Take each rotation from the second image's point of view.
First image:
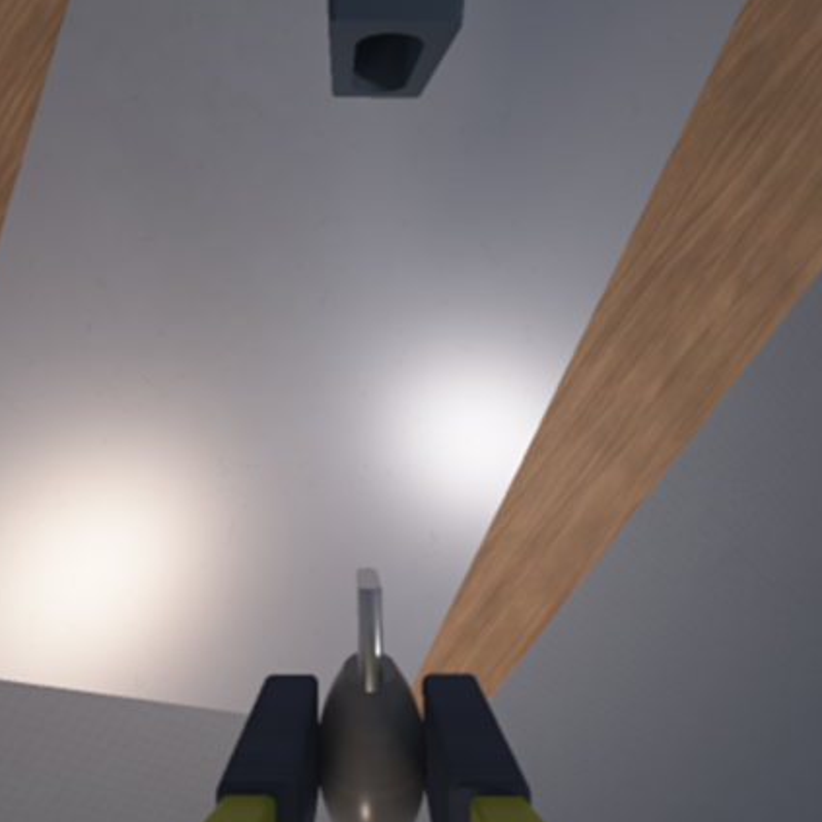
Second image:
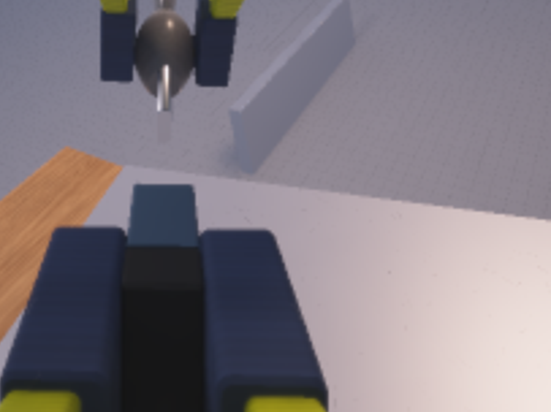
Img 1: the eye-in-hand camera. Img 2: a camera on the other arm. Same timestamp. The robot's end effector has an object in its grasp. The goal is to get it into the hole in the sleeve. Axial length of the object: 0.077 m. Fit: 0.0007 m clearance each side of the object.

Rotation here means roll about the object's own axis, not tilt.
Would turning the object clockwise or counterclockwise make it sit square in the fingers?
Clockwise

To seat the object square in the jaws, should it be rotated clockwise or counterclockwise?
Clockwise

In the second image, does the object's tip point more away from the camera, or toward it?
Toward
